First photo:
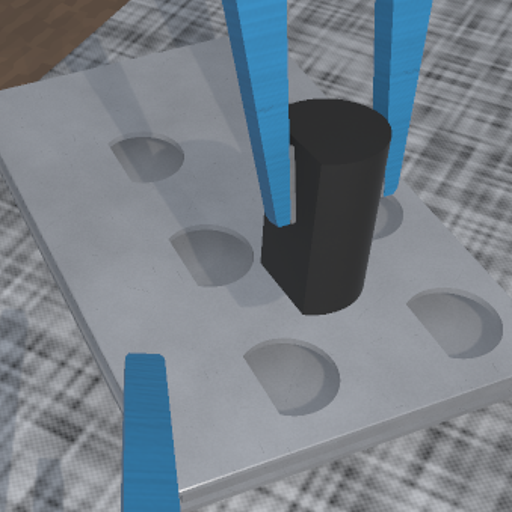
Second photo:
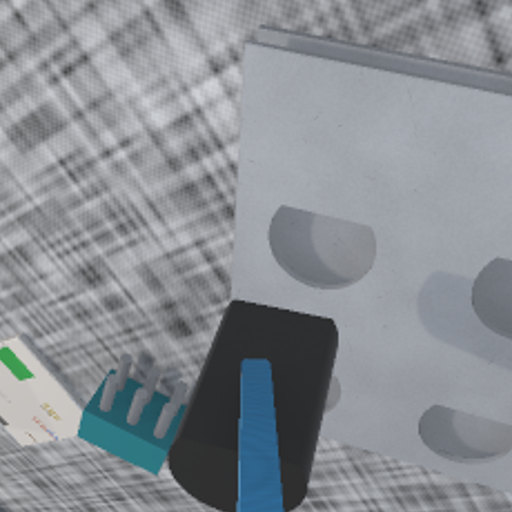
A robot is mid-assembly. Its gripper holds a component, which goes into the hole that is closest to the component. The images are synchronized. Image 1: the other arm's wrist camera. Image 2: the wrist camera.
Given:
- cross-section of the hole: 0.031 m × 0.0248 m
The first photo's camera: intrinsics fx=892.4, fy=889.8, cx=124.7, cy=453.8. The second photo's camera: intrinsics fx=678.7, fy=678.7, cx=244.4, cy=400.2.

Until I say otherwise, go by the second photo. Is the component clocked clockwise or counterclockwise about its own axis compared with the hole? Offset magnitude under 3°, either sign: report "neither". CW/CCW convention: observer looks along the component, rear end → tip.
neither
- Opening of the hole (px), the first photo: (288, 375)
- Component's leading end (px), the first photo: (308, 279)
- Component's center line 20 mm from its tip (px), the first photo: (316, 216)
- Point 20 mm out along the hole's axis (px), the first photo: (297, 330)
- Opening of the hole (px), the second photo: (321, 244)
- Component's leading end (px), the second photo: (279, 334)
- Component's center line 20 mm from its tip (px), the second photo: (261, 393)
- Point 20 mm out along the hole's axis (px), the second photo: (302, 286)
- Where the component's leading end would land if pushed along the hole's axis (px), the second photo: (320, 244)
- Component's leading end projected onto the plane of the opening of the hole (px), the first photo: (288, 376)
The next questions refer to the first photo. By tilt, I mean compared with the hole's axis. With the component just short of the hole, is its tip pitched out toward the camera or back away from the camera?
Out toward the camera
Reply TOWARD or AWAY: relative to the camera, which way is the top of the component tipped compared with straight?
AWAY
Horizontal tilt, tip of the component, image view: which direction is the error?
Right
